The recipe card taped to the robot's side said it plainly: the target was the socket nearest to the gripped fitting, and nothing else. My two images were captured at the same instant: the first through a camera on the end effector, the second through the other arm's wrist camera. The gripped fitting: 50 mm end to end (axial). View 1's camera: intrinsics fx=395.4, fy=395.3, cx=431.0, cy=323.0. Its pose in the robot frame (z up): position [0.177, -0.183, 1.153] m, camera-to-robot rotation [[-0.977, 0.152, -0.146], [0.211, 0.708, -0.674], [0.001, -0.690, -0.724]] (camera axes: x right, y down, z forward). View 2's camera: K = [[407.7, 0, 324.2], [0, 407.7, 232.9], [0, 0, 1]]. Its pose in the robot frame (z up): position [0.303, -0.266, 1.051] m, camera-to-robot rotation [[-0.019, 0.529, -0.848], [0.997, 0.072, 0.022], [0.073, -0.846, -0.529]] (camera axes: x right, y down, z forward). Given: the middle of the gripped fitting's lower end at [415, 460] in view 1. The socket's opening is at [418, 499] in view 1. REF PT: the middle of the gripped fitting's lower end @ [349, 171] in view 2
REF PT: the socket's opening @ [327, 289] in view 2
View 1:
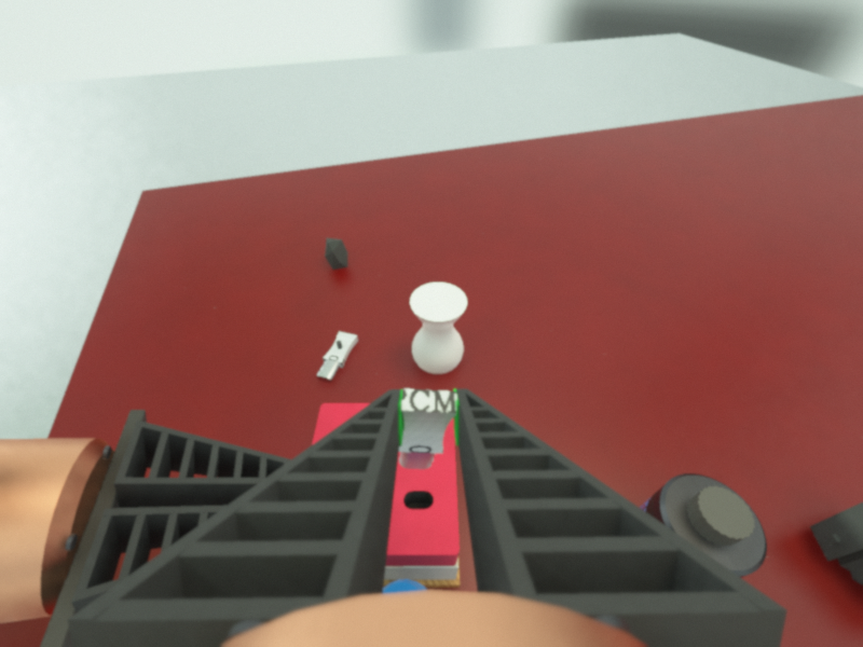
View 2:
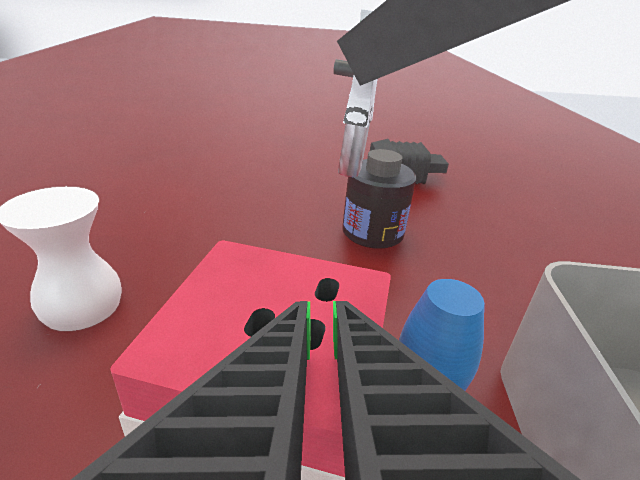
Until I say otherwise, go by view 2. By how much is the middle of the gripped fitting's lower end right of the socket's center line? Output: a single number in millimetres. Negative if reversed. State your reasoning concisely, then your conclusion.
Lower end at [349, 171], socket at [327, 289]
Gap along the axis ≈ 55.3 mm
Pushed straight in, it lands at [335, 290]
Its miss has a component of 8.7 px right
Scale that way ≈ 2.33 px/mm
Offset = 8.7 / 2.33 = 3.7 mm
Final answer: 3.7
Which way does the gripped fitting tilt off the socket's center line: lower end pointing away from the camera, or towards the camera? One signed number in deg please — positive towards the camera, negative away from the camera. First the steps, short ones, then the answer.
If it were straight, the gripped fitting would be seen about 67° from end-on
It's seen about 73° from end-on
Its upper end leans 73 - 67 = 6° away from the camera, so its lower end points towards the camera
Final answer: 6
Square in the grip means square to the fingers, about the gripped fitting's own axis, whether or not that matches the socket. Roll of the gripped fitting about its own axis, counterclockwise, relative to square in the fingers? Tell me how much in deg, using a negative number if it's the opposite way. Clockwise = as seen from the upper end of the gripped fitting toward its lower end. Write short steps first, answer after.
Across its lower end, its midline runs from [339, 169] to [359, 173]
Square in the fingers, that would run from [339, 169] to [359, 173]
So it's rolled about 0°
Final answer: 0
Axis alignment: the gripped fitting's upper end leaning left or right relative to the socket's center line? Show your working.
Lower end at [349, 171]
20 mm back along its center line: [359, 114]
If it were straight, that would be at [355, 115]
The difference has a component of 3.7 px right
At about 3.01 px/mm, that's 3.7 / 3.01 = 1.2 mm
Its upper end leans asin(1.2 / 20) = 3° that way, so its lower end points left
Final answer: Right
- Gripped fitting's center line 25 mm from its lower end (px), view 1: [421, 434]
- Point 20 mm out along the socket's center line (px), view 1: [417, 485]
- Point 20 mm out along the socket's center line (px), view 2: [331, 251]
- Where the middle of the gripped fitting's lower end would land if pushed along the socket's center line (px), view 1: [418, 507]
